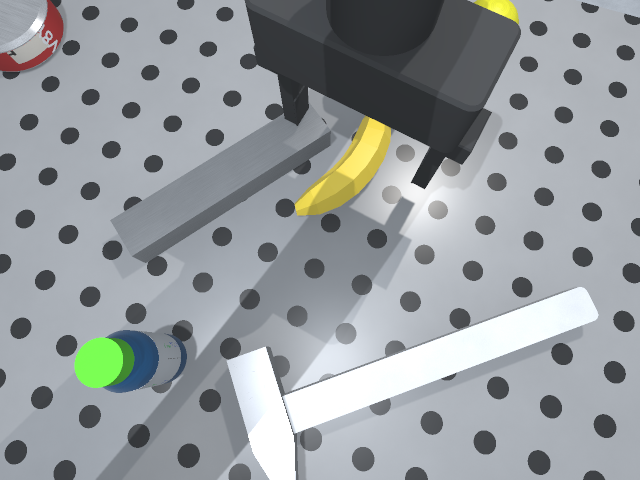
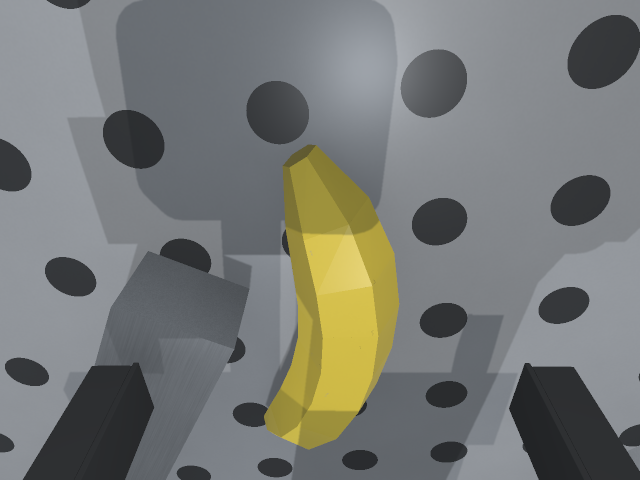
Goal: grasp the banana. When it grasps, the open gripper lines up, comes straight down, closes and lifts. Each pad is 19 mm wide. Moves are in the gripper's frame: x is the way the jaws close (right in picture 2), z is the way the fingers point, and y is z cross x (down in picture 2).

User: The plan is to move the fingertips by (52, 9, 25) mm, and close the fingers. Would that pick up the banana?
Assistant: No

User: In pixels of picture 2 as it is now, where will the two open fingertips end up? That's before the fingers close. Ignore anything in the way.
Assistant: (331, 342) and (638, 343)

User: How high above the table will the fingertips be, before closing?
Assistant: 13 mm
